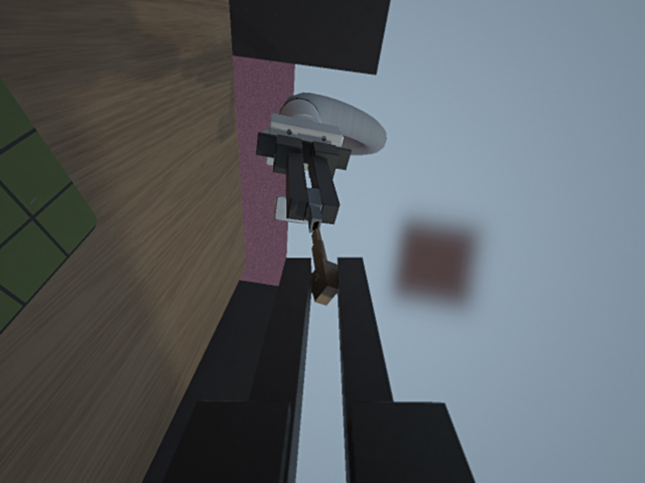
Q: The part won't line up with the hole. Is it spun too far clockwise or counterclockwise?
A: It's spun 18° too far clockwise.
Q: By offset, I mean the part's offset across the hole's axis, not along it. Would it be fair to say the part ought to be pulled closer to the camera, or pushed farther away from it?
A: pushed
